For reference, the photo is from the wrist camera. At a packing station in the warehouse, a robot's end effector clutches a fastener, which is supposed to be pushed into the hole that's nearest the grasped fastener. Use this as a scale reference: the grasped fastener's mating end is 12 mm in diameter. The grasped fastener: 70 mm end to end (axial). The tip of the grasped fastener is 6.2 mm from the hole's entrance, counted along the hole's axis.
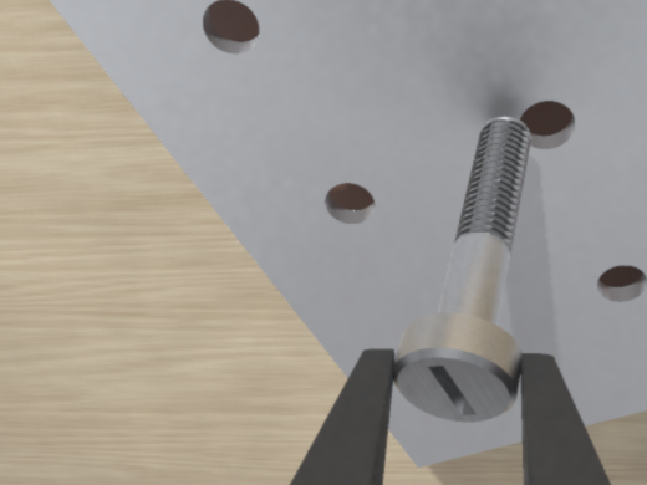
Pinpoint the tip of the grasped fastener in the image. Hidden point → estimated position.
[505, 135]

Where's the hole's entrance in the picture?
[546, 125]

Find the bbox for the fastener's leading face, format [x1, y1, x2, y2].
[480, 115, 531, 154]

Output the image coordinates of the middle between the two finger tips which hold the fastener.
[457, 357]

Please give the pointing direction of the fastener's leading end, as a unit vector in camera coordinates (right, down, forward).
[0.23, -0.76, 0.60]

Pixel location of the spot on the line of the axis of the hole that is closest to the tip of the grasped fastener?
[548, 139]

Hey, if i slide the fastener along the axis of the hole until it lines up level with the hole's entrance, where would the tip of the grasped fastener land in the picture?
[505, 121]

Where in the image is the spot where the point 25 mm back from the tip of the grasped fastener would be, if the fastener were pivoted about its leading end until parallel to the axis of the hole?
[506, 199]

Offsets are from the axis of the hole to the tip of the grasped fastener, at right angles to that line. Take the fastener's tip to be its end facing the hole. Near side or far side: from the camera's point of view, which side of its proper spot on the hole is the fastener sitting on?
Near side

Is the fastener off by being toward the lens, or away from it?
Toward the lens, 2.0 mm.

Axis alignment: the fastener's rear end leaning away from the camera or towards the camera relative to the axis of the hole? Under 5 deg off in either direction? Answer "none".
away

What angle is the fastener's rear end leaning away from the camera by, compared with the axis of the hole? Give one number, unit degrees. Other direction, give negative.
8

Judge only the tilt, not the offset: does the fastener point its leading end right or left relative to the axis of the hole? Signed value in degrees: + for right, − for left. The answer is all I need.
9

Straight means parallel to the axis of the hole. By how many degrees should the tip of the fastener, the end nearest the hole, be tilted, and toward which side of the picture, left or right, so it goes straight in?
9° to the left

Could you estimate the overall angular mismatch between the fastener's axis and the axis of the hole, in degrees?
12
